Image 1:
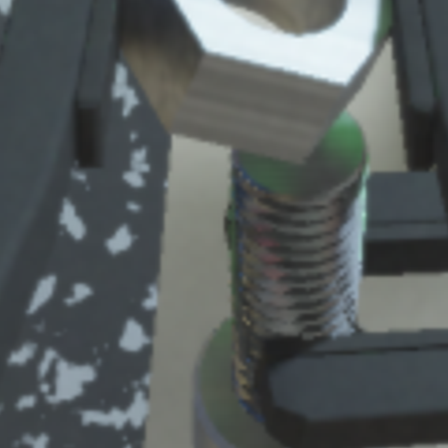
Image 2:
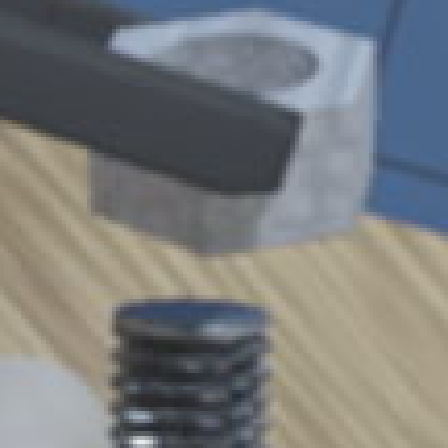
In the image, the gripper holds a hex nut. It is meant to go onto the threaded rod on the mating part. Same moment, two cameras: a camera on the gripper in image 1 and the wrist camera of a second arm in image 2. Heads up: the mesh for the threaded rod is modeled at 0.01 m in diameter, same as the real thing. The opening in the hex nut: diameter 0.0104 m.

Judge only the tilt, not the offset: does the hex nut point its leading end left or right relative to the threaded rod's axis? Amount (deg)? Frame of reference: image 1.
left, 18°
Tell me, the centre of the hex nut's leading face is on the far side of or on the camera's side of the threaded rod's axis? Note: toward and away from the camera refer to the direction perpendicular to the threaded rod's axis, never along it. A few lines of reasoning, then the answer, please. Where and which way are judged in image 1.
Image 1: leading end at [235, 60], threaded rod at [299, 143]
Image 2: leading end at [234, 193], threaded rod at [191, 311]
Let g be the gap along the axis, d the offset away from image 1's camera, and s the offset to the right in image 1
s ≈ -4.6 mm
In image 1 it looks 5.4 mm out along the axis: 0.64 g + 0.77 d + 0.02 s = 5.4
In image 2 it looks 7.3 mm out along the axis: 0.98 g - 0.04 d - 0.18 s = 7.3
Solving: g = 6.7 mm, d = 1.6 mm
=> far side
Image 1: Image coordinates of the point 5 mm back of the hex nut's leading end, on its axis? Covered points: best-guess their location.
[258, 12]
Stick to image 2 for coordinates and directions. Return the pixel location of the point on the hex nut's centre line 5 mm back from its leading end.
[234, 118]
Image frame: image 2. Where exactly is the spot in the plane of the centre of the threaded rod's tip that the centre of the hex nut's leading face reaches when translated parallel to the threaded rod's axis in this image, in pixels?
[231, 299]
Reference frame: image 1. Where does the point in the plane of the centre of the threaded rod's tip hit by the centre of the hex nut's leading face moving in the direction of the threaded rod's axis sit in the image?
[235, 124]
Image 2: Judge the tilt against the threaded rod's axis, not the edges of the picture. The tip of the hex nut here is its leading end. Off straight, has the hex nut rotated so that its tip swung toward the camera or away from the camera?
Away from the camera
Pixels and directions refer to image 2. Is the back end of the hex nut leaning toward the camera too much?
Yes
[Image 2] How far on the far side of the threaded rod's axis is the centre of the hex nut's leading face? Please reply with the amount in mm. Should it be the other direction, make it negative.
4.2
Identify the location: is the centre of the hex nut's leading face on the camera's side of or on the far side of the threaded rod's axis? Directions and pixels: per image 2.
far side
